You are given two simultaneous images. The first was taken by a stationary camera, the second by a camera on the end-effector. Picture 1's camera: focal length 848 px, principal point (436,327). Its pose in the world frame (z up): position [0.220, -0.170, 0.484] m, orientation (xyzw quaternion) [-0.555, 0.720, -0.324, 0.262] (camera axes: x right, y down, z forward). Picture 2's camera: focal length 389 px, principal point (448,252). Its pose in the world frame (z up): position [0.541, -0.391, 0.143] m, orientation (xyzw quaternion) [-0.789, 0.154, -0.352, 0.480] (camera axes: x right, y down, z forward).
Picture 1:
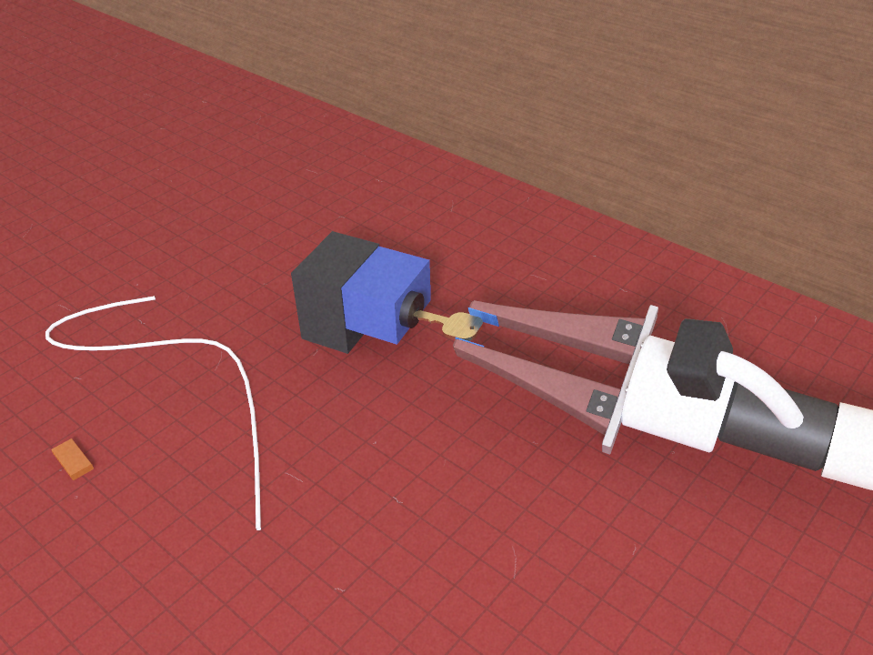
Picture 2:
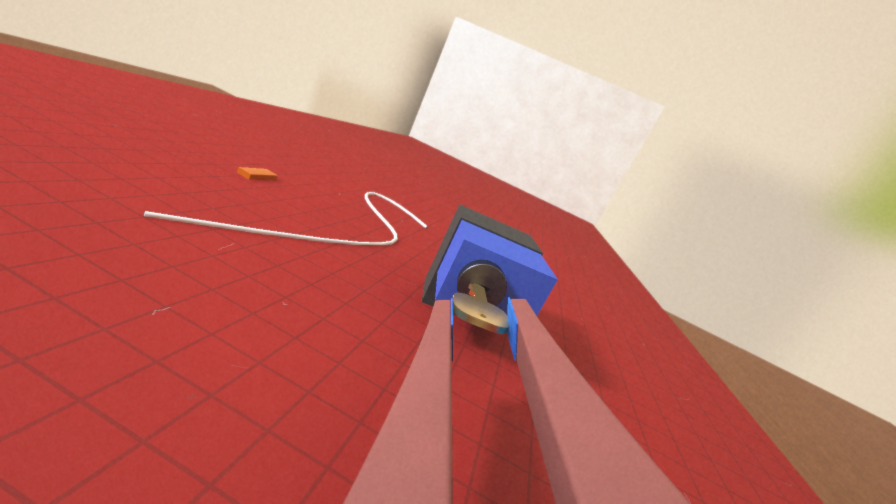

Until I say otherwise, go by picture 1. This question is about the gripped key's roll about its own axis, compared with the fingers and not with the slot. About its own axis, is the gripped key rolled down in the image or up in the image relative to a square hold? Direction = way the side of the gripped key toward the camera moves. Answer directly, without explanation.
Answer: Up

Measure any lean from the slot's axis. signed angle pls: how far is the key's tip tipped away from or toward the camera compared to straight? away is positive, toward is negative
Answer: +6.3°

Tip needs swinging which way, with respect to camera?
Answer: Toward the camera.

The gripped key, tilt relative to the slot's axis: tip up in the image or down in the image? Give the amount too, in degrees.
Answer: 1.5° down

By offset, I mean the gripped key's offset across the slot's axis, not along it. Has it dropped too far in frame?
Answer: Yes

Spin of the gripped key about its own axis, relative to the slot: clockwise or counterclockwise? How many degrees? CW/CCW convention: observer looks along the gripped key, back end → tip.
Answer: 1.8° counterclockwise

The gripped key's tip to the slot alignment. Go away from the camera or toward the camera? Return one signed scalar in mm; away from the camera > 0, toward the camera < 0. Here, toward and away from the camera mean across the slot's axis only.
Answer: 2.9
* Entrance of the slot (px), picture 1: (416,310)
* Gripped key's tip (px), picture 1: (414,314)
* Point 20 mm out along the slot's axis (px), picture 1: (440,317)
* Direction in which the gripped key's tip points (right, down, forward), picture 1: [-0.87, -0.23, 0.44]
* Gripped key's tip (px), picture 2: (475,285)
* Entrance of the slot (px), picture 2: (482,287)
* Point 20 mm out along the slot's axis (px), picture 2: (485,303)
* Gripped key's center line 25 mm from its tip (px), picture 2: (478,300)
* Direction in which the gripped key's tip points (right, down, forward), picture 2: [0.02, -0.21, 0.98]
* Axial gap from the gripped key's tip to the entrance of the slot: 0.3 mm
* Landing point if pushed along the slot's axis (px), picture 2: (475,285)
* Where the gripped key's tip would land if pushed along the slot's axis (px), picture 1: (414,313)

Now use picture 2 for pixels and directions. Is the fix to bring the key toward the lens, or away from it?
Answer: Away from the lens, 2.3 mm.

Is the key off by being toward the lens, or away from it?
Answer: Toward the lens, 2.3 mm.
